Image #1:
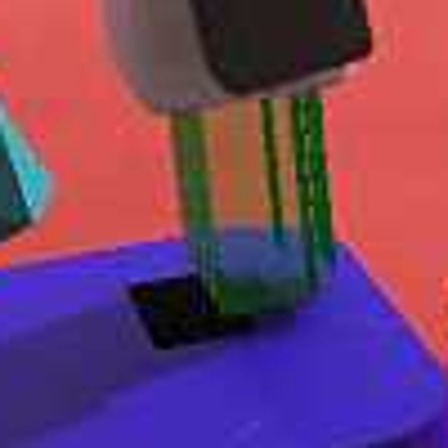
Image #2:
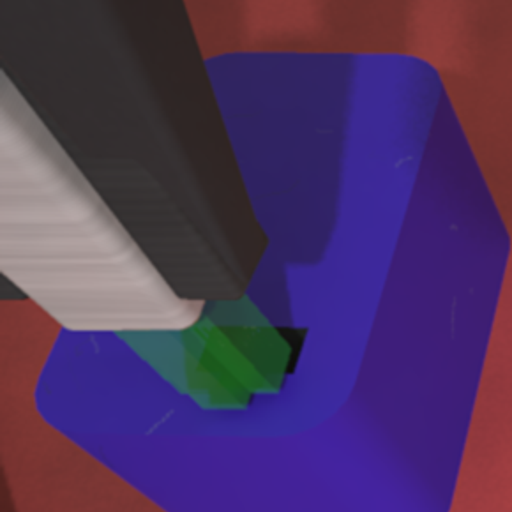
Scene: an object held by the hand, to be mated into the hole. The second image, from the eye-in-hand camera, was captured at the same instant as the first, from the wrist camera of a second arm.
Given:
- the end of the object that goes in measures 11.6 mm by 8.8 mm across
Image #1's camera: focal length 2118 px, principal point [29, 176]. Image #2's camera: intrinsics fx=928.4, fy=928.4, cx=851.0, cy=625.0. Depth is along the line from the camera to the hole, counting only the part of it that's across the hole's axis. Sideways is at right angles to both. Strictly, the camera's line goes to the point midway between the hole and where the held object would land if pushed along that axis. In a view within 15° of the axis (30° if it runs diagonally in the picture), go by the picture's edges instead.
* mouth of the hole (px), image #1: [190, 307]
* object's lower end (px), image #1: [250, 280]
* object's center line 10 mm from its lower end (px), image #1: [235, 144]
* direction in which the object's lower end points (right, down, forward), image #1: [0.13, 0.94, 0.33]
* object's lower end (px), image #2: [238, 372]
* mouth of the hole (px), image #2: [252, 349]
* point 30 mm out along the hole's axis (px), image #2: [62, 135]
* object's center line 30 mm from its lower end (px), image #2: [33, 159]
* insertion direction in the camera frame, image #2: [0.00, 0.40, 0.92]
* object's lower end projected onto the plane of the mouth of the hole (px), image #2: [244, 378]
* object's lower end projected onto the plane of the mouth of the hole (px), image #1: [252, 295]
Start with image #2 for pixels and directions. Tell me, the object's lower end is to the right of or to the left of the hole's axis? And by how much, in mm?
left, 3.1 mm
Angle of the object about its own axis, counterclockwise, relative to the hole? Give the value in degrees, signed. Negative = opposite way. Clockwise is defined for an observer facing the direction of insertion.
+2
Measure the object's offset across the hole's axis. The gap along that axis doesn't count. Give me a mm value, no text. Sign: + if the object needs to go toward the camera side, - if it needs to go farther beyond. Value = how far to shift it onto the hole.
-3.2
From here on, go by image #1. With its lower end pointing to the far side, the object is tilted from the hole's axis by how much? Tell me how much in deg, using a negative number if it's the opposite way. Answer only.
0
